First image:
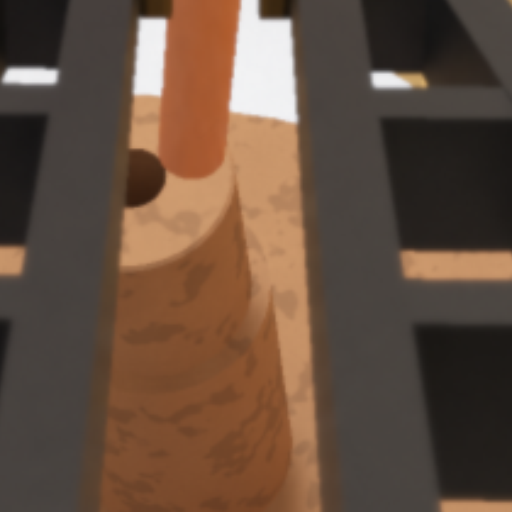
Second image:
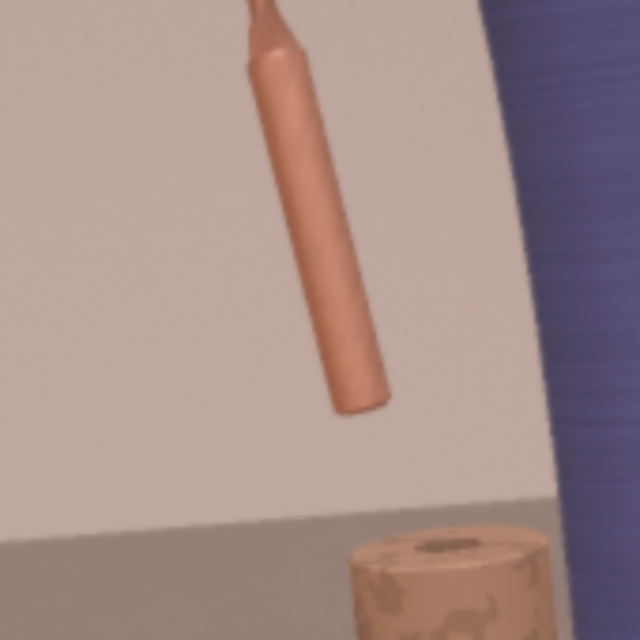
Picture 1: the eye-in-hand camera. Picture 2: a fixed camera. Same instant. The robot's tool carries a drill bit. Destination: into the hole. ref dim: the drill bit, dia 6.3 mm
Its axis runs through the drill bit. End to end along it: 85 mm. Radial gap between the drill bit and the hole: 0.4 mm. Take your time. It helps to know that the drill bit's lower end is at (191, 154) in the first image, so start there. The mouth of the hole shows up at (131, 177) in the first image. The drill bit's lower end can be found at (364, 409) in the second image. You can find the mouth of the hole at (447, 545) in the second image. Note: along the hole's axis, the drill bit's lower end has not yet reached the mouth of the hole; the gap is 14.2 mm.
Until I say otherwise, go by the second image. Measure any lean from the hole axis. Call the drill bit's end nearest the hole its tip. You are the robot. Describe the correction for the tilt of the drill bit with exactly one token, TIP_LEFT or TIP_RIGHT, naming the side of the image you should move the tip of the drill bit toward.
TIP_LEFT

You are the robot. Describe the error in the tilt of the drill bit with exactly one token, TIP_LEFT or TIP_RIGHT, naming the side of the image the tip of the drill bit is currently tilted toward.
TIP_RIGHT

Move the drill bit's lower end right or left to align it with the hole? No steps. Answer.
Right

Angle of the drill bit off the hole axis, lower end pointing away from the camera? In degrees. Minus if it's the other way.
0

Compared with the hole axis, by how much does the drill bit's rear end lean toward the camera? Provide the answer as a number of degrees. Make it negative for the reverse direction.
0

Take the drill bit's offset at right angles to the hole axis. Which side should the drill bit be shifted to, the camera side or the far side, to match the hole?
The camera side, 6.9 mm.
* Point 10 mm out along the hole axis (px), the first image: (119, 122)
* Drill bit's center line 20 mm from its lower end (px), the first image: (202, 28)
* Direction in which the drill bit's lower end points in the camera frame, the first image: [-0.05, 0.66, 0.75]
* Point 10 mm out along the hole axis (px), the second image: (438, 451)
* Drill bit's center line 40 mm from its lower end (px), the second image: (269, 34)
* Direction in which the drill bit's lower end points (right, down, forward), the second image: [0.26, 0.94, 0.21]
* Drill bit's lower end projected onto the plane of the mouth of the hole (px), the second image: (377, 540)
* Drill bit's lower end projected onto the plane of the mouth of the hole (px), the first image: (205, 233)
